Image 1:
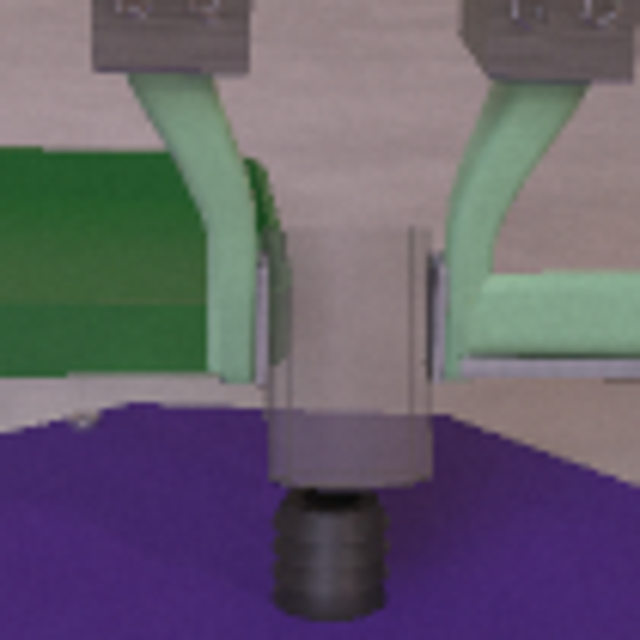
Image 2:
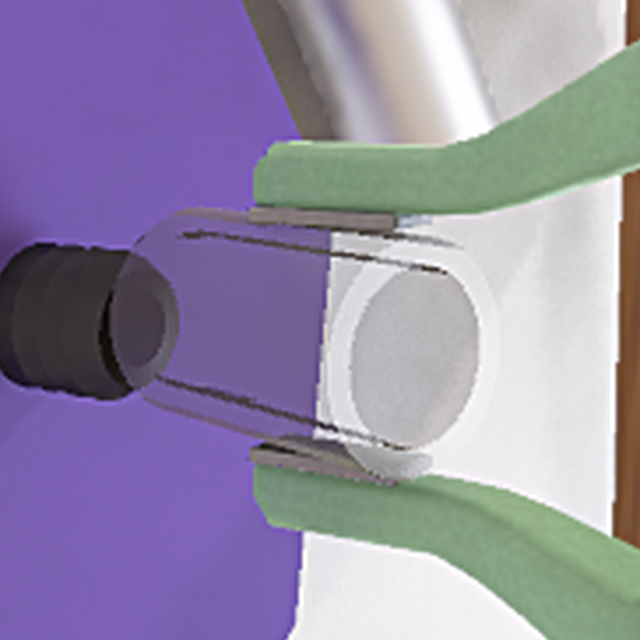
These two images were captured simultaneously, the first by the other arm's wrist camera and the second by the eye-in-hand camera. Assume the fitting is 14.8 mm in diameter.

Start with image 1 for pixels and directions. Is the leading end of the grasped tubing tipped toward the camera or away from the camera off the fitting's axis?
Toward
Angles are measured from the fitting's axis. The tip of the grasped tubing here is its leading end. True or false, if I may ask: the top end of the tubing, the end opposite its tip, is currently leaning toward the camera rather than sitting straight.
False
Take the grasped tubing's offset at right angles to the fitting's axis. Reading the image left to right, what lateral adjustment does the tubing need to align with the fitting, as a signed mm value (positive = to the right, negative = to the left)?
-2.1 mm
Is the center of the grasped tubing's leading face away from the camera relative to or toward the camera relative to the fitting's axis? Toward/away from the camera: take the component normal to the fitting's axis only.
Toward
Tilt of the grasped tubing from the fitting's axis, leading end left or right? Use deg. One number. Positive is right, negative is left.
+2
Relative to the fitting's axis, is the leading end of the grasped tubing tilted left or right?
Right
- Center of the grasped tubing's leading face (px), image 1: (349, 478)
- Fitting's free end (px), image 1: (331, 497)
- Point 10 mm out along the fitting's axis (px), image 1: (333, 421)
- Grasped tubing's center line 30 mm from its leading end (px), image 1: (347, 232)
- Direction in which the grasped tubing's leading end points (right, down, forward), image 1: [0.00, 1.00, 0.06]
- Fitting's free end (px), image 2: (140, 328)
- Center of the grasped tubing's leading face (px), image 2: (194, 309)
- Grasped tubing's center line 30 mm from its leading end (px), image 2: (412, 356)
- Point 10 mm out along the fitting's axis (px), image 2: (220, 338)
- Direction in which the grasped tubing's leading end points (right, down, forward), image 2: [-0.65, -0.01, 0.76]
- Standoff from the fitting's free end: 3.8 mm
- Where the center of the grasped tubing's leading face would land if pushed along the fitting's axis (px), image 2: (165, 305)
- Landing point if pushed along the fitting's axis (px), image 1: (348, 507)
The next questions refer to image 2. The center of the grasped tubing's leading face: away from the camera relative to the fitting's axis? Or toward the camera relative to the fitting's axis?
Away
